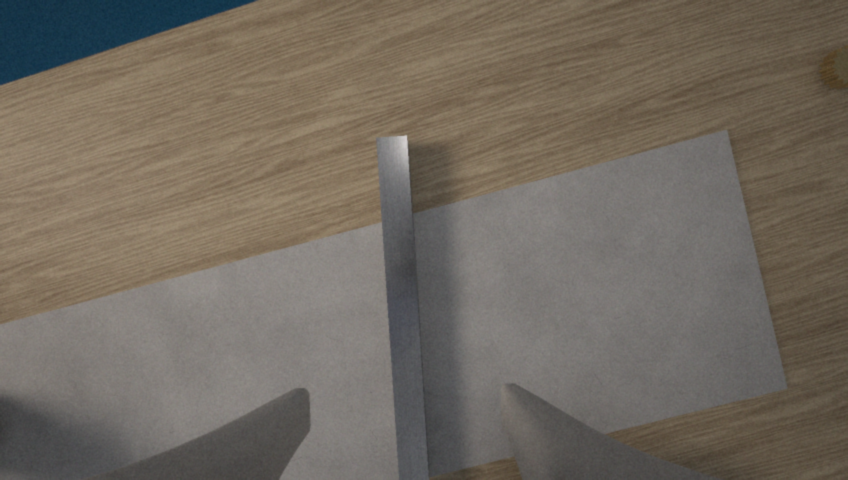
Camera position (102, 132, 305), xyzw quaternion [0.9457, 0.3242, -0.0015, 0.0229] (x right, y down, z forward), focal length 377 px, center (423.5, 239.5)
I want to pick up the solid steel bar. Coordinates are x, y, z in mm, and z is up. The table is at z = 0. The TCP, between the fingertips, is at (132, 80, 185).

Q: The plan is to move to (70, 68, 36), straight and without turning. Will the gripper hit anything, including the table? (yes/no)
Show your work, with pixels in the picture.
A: Path of the gripper's tip: (405, 407) to (340, 266)
Height above the table: 185 mm to 36 mm
Nothing is in the way.
Answer: no

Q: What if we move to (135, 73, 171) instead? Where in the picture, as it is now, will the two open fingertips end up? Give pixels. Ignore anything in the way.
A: (316, 410) and (487, 407)

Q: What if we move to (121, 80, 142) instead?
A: (321, 345) and (462, 341)
